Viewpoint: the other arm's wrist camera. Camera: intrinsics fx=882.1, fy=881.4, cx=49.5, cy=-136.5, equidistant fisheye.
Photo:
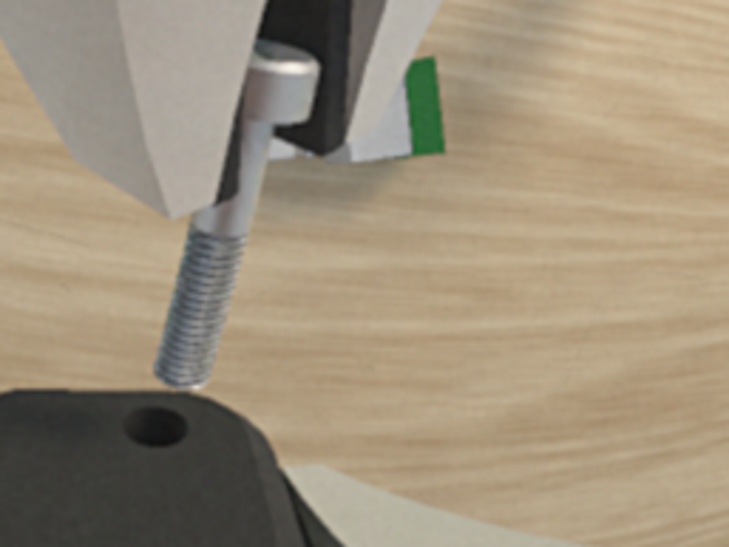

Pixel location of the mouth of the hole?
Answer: (155, 426)
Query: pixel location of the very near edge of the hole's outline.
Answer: (152, 447)
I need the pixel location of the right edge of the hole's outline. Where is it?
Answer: (188, 430)
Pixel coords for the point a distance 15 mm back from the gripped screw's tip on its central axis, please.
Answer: (231, 177)
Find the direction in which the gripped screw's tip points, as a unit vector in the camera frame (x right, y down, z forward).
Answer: [-0.17, 0.99, 0.02]
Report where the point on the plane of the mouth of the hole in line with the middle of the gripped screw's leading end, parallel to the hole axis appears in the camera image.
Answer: (172, 431)
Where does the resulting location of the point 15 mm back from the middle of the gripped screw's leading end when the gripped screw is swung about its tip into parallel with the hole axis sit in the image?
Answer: (204, 182)
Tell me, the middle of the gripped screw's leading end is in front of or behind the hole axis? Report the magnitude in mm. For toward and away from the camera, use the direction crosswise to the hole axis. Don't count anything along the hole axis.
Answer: 0.3 mm in front
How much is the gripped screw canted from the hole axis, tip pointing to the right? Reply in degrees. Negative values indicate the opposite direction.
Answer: -6
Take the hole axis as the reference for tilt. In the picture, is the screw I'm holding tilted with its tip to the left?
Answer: Yes
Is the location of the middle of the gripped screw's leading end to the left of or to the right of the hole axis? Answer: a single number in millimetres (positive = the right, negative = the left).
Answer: 1.2
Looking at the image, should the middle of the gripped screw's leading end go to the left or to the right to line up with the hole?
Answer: Left
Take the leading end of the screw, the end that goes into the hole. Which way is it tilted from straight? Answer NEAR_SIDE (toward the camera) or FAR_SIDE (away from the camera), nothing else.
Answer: NEAR_SIDE
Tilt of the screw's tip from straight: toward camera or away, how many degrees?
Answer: Toward, 5°
